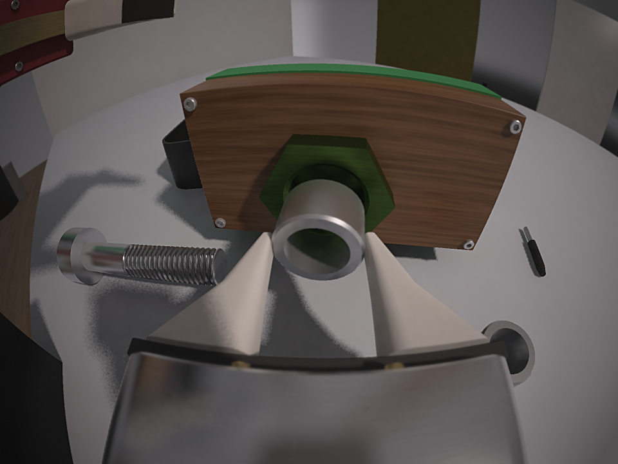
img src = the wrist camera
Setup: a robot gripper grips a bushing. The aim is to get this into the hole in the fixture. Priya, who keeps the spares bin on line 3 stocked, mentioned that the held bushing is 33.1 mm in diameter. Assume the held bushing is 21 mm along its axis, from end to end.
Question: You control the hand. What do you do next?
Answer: It's lined up and straight, so slide it straight in.
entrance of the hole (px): (325, 202)
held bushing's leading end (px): (323, 214)
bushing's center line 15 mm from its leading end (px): (319, 240)
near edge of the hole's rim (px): (331, 168)
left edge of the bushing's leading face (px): (283, 207)
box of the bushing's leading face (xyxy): [283, 179, 364, 243]
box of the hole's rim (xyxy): [287, 167, 364, 230]
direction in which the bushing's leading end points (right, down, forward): [0.14, -0.67, 0.73]
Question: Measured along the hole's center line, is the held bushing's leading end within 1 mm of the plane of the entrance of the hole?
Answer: no
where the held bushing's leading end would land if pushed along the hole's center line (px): (325, 201)
